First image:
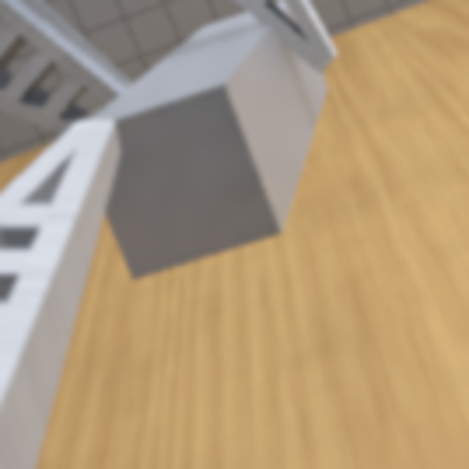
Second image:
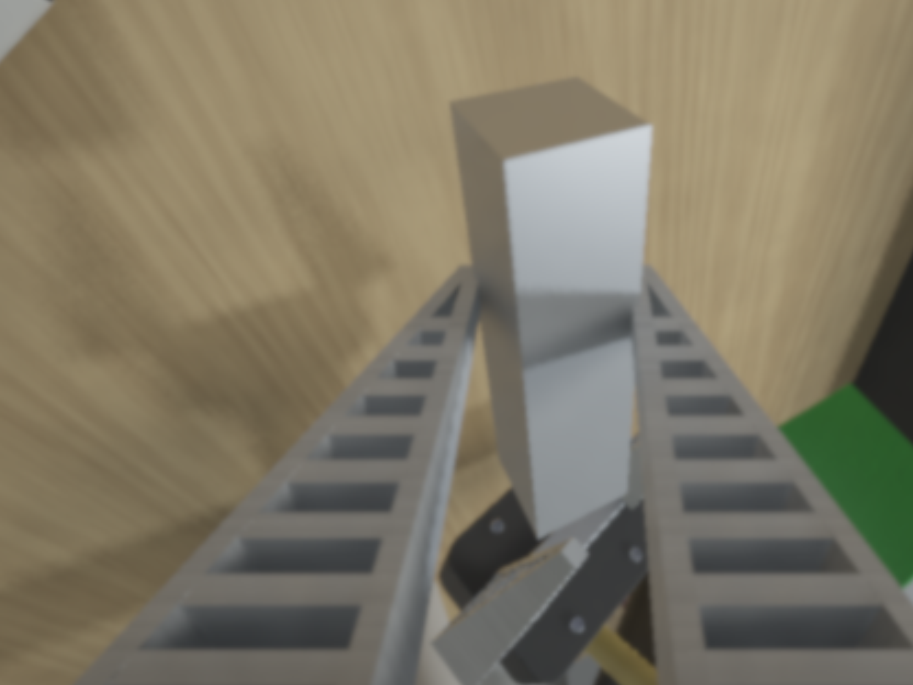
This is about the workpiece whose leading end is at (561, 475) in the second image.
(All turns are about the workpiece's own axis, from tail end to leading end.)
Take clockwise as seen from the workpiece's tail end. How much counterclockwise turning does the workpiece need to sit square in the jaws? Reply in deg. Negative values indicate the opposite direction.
-28

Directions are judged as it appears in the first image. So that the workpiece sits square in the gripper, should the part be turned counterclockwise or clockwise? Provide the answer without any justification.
Counterclockwise

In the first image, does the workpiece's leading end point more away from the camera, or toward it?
Toward

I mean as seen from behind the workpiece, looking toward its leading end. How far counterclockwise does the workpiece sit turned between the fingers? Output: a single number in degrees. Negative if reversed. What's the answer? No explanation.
28

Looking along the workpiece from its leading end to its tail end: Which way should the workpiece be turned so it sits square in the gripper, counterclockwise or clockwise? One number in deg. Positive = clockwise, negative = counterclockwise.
-28
